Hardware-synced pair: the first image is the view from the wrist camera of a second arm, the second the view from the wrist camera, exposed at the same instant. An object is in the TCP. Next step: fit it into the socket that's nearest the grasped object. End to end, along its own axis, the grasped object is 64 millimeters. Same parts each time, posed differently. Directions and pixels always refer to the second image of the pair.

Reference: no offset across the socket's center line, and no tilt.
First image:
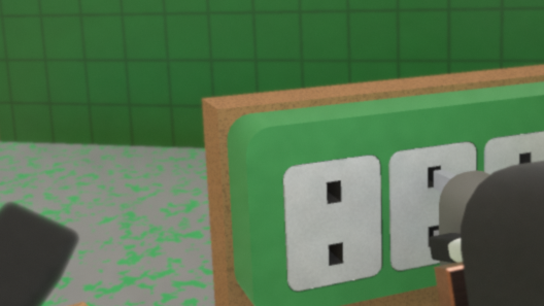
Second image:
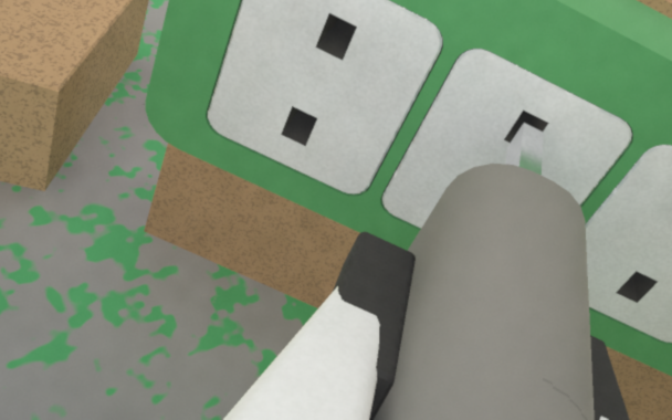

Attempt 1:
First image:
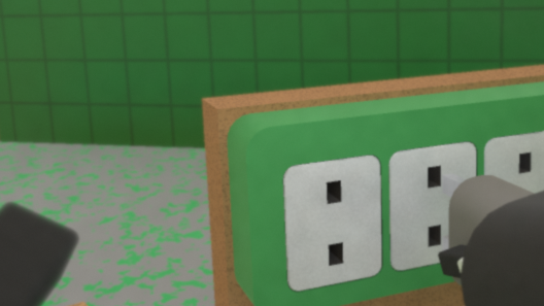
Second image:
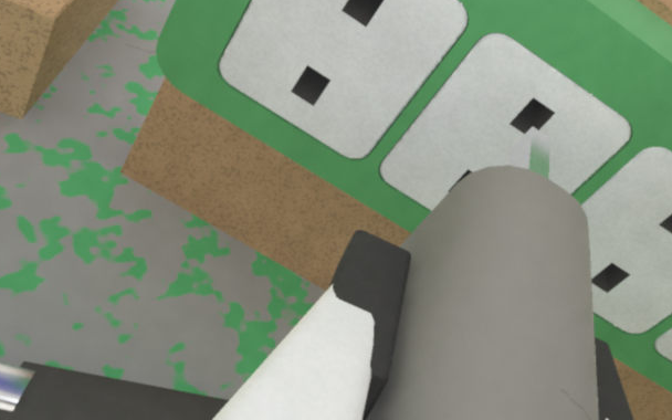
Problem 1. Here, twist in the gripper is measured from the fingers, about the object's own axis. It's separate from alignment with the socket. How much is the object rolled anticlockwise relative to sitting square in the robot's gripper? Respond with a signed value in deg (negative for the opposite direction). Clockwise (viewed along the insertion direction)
-8

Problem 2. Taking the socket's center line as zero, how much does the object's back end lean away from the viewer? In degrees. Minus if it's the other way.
0

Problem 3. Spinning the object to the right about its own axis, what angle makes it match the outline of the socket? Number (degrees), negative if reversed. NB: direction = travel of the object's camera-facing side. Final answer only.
0

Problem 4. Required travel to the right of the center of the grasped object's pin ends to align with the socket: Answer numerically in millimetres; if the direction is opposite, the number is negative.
-0.1

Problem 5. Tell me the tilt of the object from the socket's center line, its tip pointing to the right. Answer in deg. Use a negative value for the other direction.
0

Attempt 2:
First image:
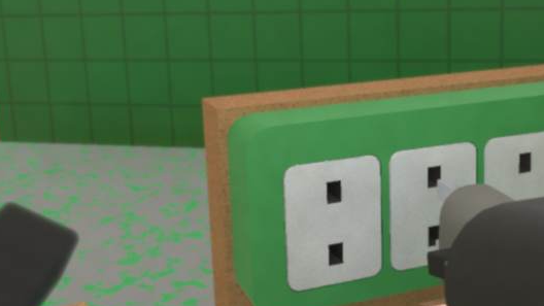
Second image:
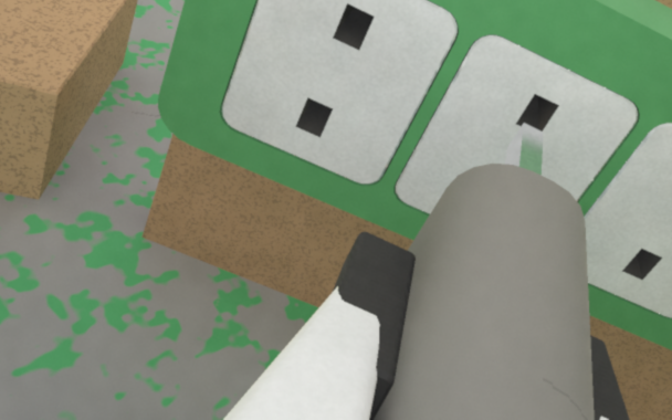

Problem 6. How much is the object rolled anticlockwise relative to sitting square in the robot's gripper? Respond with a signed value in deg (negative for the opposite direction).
0

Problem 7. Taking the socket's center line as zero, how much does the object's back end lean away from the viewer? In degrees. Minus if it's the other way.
1

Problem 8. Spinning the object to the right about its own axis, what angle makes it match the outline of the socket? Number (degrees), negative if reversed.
0

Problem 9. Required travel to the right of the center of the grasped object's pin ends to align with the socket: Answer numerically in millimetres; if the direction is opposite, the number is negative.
2.3

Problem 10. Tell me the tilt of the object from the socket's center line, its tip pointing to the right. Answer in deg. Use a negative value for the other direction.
3

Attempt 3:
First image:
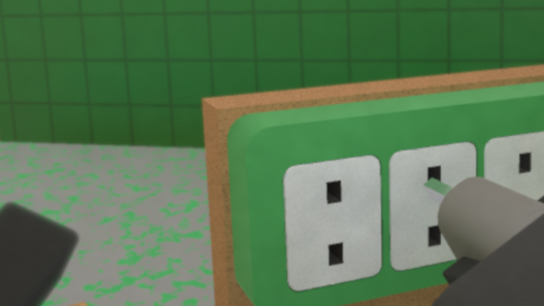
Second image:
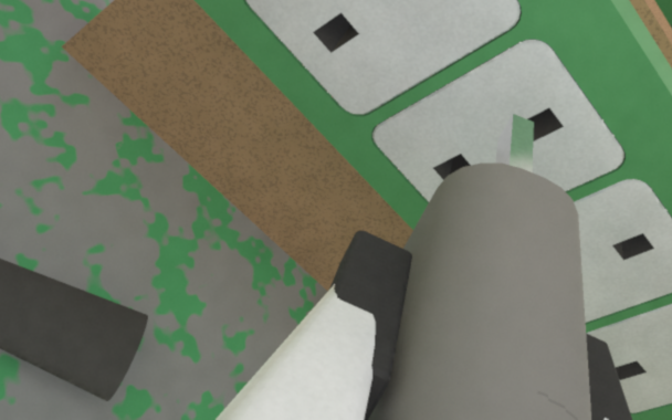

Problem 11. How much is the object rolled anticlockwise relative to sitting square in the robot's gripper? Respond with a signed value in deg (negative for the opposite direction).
2

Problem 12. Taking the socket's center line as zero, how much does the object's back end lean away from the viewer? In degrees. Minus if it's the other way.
2

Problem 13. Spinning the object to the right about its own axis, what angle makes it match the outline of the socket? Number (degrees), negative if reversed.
30

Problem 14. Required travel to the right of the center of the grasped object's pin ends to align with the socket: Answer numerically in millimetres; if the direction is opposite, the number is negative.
0.4

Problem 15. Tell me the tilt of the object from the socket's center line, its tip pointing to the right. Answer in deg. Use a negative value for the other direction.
-1

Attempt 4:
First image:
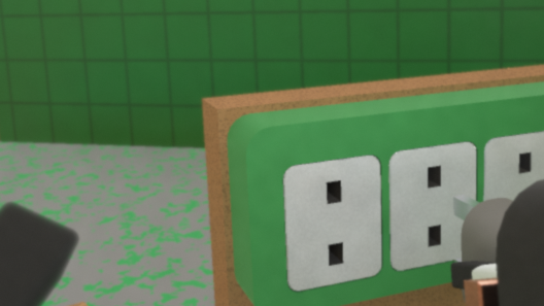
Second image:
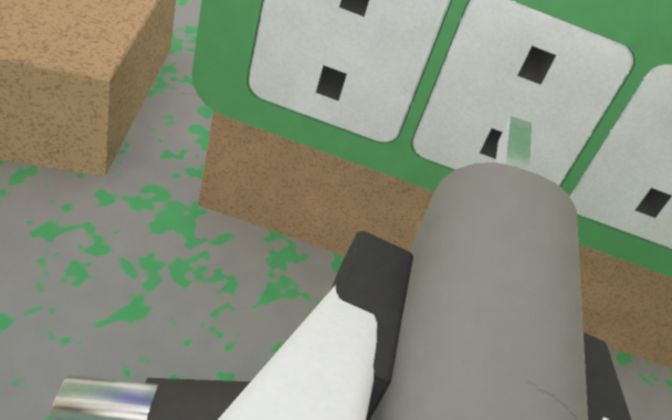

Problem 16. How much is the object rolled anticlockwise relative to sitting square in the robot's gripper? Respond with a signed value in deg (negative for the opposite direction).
7

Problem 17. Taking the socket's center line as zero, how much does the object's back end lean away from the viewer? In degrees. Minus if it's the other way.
0

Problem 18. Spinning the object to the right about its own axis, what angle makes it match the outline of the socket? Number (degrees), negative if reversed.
2

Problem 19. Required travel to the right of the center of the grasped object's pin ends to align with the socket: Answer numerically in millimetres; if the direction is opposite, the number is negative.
2.8

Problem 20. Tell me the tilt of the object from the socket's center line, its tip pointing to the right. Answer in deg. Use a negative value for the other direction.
0

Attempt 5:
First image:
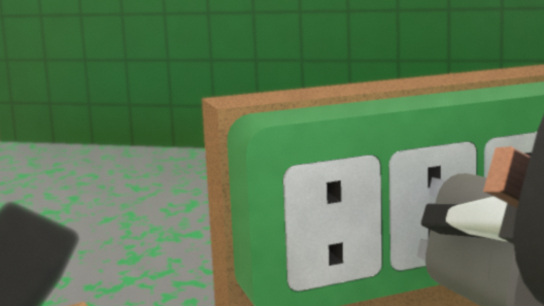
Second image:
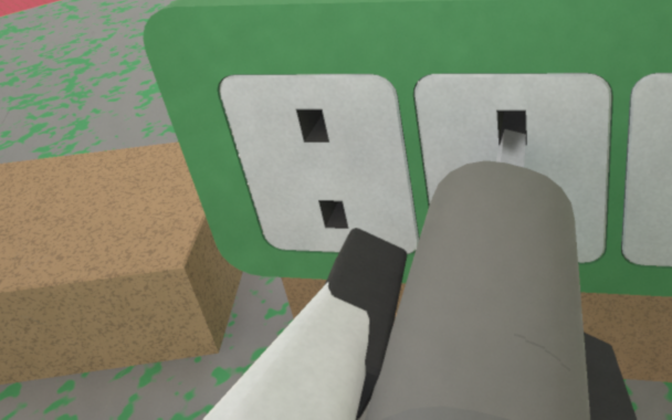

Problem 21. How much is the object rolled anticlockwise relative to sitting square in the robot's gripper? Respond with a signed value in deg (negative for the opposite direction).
14

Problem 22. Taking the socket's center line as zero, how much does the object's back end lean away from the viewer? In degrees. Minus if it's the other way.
-6

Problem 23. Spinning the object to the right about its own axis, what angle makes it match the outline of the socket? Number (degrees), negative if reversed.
-16

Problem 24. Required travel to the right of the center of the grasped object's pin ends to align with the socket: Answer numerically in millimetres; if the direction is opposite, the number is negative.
2.9

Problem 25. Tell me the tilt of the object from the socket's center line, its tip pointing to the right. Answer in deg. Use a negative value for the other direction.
-1
